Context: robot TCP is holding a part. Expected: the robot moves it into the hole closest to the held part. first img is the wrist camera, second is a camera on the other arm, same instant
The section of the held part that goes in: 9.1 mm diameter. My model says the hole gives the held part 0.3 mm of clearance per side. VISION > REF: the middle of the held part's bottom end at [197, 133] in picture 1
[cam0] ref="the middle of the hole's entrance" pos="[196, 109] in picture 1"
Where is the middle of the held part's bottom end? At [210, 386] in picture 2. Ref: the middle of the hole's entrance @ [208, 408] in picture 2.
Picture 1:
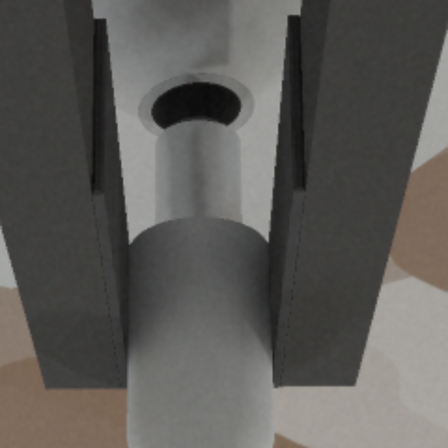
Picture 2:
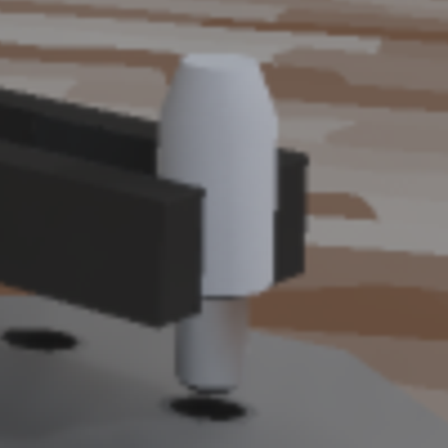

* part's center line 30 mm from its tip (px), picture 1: [200, 396]
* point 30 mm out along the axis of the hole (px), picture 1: [217, 368]
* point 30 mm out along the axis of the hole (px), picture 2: [222, 174]
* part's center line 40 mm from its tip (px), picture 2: [219, 75]
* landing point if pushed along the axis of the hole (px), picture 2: [208, 409]
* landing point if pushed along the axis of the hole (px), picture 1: [196, 109]

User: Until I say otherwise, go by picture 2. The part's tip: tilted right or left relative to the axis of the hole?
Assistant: right

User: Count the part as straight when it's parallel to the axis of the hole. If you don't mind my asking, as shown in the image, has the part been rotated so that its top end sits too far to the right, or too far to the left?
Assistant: Its top end sits 2° too far to the left.

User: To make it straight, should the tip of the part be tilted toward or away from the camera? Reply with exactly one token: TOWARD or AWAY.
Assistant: TOWARD

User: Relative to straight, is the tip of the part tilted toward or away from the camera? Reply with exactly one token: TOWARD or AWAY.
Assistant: AWAY

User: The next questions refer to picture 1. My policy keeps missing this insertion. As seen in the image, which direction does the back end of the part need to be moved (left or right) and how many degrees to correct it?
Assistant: Right, 4 degrees

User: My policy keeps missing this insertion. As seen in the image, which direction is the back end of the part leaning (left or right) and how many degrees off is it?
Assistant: Left, 4 degrees
